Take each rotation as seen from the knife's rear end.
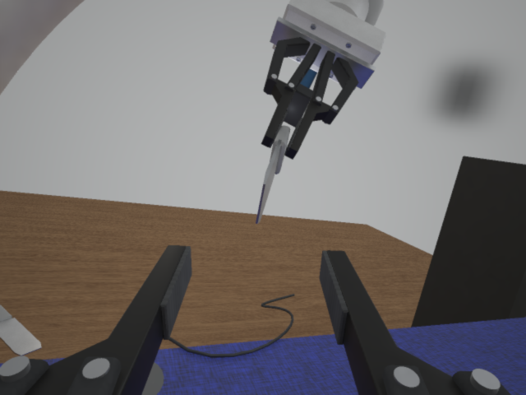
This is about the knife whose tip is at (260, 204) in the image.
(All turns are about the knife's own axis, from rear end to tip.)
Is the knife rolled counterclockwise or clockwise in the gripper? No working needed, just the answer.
clockwise
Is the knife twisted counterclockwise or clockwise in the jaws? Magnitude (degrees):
clockwise, 14.7°
